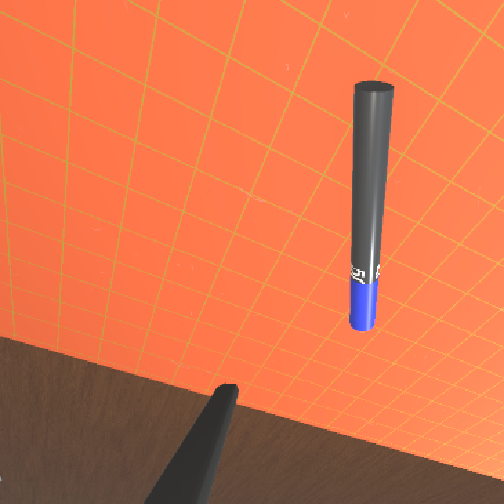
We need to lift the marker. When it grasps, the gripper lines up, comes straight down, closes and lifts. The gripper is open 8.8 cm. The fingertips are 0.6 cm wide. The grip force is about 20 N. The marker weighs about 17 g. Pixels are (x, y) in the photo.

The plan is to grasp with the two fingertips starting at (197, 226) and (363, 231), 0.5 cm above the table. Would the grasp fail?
Yes.
